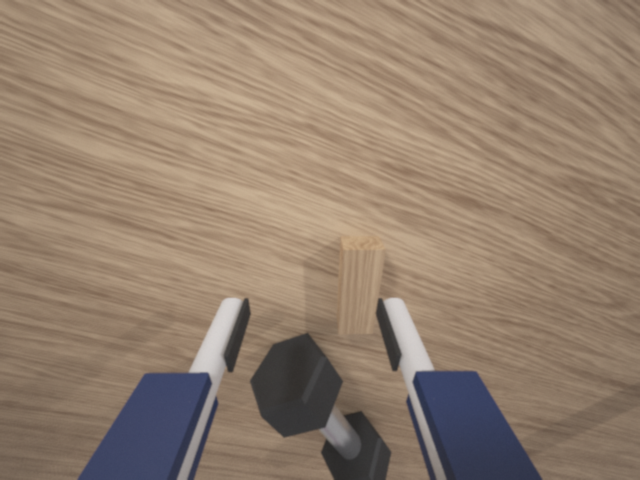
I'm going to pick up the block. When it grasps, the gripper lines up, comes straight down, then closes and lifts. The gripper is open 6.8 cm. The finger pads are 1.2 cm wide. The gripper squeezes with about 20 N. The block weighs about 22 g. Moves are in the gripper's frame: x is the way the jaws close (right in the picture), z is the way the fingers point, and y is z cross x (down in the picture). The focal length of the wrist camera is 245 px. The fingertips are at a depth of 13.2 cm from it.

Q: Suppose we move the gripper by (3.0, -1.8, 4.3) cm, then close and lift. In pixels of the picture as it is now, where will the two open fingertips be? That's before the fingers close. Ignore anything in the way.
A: (307, 238) and (410, 239)

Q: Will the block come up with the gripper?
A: Yes

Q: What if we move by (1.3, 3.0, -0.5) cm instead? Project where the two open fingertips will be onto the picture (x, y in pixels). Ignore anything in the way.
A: (276, 350) and (393, 350)
